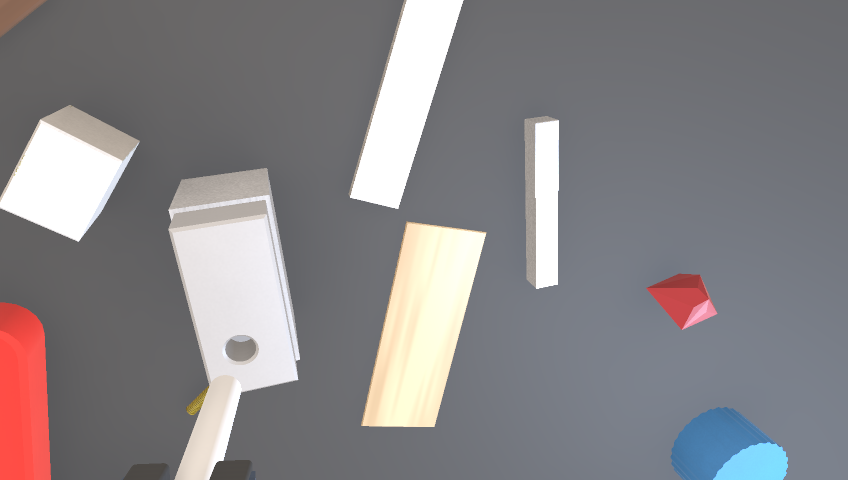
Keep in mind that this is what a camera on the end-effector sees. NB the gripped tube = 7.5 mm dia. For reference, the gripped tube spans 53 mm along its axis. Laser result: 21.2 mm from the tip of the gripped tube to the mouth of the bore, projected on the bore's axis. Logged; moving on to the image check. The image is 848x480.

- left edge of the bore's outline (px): [225, 350]

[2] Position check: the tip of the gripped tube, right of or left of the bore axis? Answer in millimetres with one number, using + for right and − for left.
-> -3

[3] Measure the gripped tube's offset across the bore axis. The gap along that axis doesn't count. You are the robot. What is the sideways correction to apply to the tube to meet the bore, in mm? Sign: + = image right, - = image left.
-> +3 mm
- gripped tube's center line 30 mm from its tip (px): [202, 463]

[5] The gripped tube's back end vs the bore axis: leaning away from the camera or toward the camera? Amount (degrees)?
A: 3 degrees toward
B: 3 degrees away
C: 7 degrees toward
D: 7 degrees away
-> C

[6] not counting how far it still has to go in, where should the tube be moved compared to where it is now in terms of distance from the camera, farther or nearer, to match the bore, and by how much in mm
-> farther, 2 mm

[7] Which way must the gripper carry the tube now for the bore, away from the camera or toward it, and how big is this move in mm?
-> Away from the camera, 2 mm.
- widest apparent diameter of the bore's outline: 31 px
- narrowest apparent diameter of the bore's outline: 26 px
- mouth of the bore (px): [240, 350]

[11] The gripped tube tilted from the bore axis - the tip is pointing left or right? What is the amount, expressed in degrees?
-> right, 6 degrees

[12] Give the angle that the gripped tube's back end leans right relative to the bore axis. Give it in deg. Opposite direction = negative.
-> -6
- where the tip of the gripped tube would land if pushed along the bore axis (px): [228, 344]
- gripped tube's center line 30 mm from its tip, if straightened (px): [218, 478]
